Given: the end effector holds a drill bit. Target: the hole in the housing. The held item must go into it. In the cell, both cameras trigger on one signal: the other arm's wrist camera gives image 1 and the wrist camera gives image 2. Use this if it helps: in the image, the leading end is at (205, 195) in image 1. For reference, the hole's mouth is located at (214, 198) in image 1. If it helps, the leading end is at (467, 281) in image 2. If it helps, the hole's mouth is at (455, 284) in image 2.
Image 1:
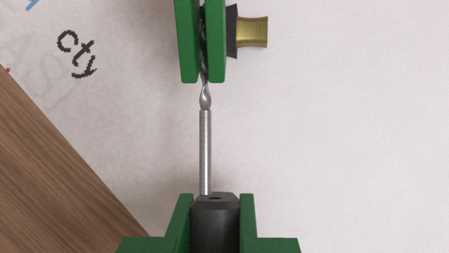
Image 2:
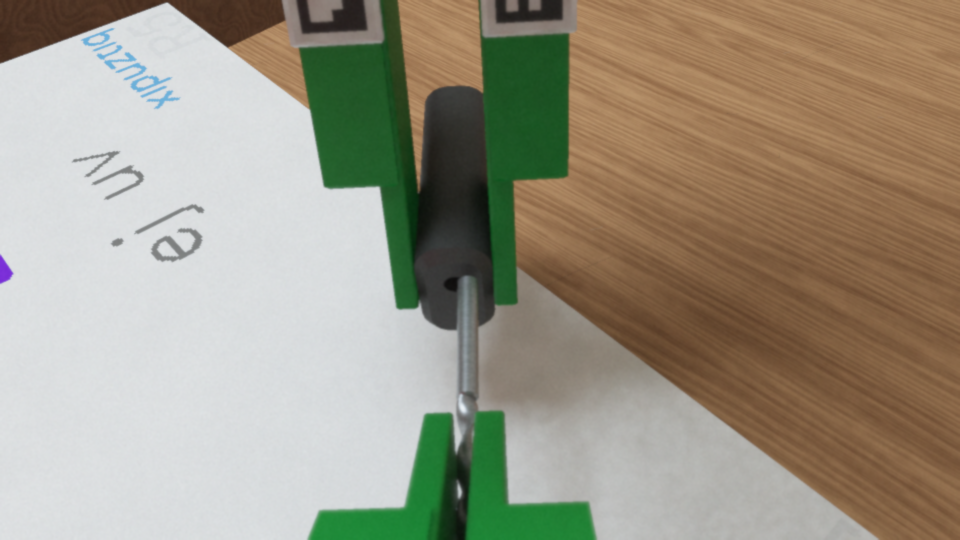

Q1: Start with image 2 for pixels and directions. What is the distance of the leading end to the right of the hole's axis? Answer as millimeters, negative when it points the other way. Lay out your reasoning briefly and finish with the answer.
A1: Leading end at (467, 281), hole at (455, 284)
Gap along the axis ≈ 1.4 mm
Pushed straight in, it lands at (467, 275)
Its miss has a component of 12.7 px to the right
Scale that way ≈ 4.62 px/mm
Offset = 12.7 / 4.62 = 2.7 mm
Answer: +2.7

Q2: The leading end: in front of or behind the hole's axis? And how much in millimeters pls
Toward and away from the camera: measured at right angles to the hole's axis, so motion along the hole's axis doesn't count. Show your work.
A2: Image 2: leading end at (467, 281), hole at (455, 284)
Image 1: leading end at (205, 195), hole at (214, 198)
Let g be the gap along the axis, d the offset away from image 2's camera, and s the offset to the right in image 2
s ≈ 2.8 mm
In image 2 it looks -0.8 mm out along the axis: 0.76 g + 0.64 d - 0.01 s = -0.8
In image 1 it looks 1.0 mm out along the axis: 0.99 g + 0.15 d + 0.02 s = 1.0
Solving: g = 1.4 mm, d = -2.9 mm
Answer: In front, 2.9 mm

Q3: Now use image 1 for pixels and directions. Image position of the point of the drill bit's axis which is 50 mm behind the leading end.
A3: (205, 50)

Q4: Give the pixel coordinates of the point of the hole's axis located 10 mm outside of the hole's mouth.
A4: (214, 169)

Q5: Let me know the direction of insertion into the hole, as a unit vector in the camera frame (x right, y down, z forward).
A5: [0.00, 1.00, -0.04]

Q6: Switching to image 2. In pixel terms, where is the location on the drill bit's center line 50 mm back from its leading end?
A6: (467, 502)

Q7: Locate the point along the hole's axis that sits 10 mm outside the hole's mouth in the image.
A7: (454, 320)

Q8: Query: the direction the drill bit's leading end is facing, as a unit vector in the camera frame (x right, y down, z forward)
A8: [-0.01, -0.75, 0.66]

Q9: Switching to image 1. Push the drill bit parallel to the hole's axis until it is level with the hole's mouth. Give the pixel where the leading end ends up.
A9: (205, 199)
